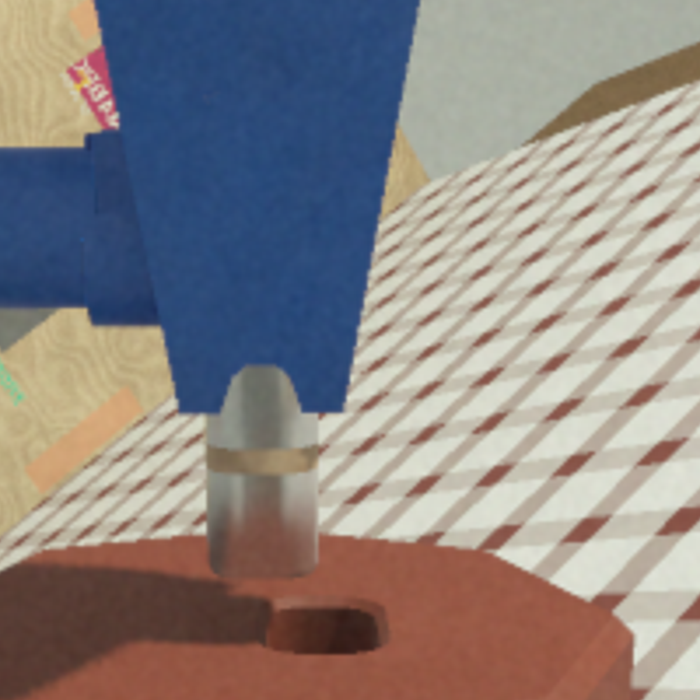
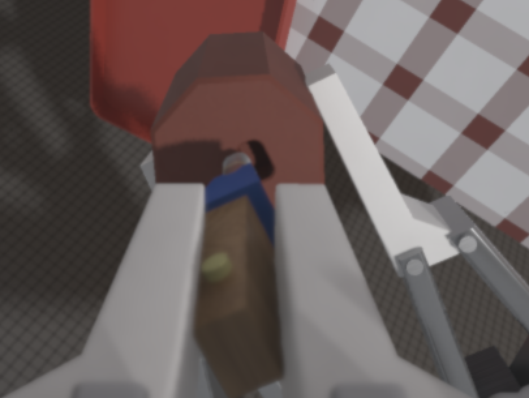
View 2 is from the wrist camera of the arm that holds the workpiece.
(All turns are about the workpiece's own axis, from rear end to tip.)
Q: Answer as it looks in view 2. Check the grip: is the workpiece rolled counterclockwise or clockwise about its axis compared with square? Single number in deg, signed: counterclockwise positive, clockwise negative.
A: 26
